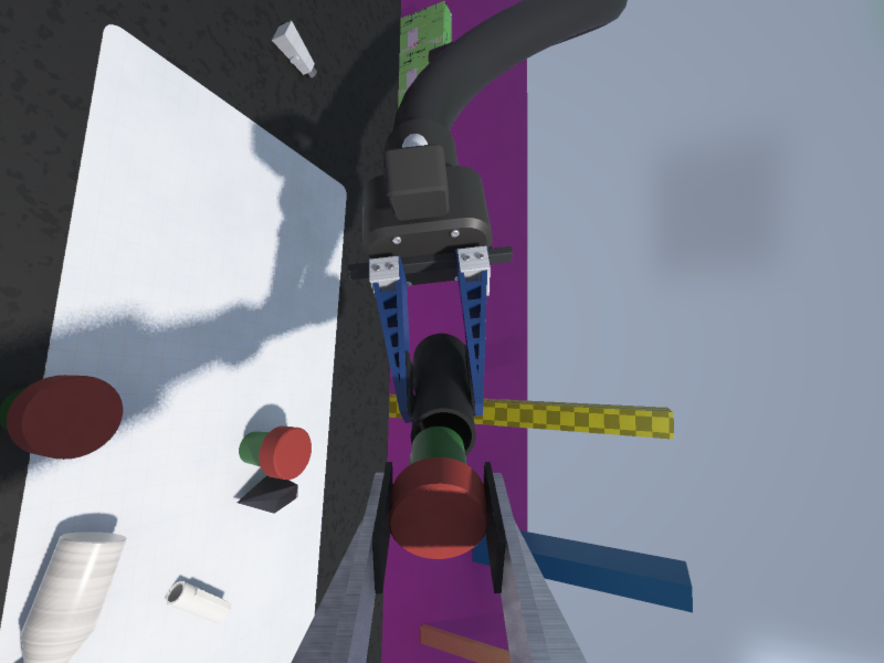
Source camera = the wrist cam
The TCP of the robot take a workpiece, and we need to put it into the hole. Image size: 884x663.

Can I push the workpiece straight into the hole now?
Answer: Not yet. Swing the workpiece's rear end 2.6° nearer to the camera, pivoting on its tip. Move the workpiece 3 mm to the right and 2 mm nearer to the camera. Then guide it straight in.

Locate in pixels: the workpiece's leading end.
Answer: (437, 448)

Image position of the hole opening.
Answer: (443, 437)

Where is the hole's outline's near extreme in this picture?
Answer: (443, 412)

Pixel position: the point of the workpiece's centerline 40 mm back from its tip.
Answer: (438, 519)

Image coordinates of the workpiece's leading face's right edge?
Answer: (463, 447)

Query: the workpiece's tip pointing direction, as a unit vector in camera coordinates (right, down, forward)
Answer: [-0.01, -0.38, 0.92]

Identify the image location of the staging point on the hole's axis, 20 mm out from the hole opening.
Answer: (444, 464)

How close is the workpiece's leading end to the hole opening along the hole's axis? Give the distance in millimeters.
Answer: 5 mm

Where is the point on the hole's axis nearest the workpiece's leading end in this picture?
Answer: (443, 443)

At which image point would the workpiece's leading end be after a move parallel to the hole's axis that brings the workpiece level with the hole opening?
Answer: (437, 441)
